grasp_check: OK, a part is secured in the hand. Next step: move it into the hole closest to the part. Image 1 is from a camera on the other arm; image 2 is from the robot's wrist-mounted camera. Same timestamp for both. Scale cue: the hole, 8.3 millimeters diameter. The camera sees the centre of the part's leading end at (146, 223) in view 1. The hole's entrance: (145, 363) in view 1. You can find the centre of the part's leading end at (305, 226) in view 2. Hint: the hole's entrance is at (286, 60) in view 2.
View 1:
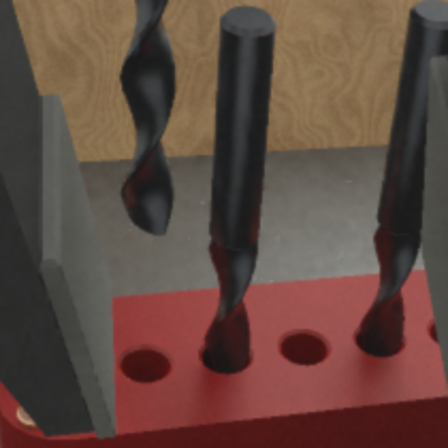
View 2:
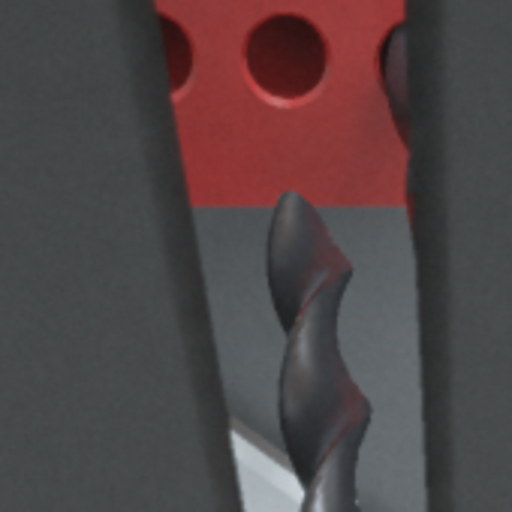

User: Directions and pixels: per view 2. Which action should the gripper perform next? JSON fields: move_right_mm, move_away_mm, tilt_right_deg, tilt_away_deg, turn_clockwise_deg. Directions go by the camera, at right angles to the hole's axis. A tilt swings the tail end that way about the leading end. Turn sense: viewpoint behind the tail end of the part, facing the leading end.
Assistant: {"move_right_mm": 0.0, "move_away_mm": 0.0, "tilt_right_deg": 0, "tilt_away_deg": 0, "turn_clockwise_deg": 0}
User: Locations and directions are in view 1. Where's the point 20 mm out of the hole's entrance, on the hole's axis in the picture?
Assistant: (146, 270)
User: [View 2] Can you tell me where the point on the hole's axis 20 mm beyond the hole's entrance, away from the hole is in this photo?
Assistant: (298, 170)
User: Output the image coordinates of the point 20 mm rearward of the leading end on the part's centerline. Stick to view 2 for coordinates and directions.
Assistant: (320, 364)
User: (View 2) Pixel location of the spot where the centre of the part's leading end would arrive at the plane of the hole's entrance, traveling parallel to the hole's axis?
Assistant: (287, 60)
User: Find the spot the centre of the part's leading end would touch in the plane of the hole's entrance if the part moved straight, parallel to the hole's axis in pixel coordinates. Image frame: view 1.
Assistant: (145, 363)
